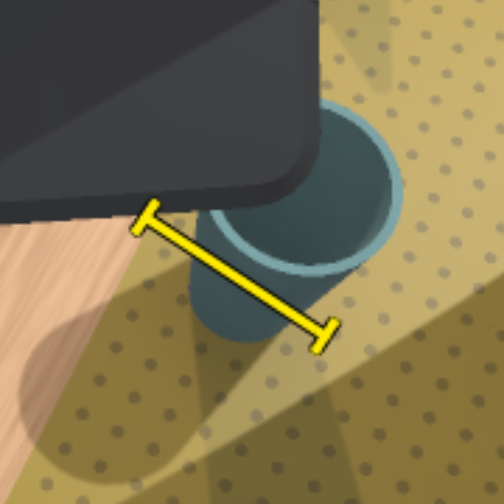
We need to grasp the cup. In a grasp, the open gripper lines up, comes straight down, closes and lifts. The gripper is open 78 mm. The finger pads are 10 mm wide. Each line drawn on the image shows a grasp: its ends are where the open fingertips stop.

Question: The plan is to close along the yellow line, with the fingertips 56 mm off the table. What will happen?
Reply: It's held firmly, and lifts cleanly.
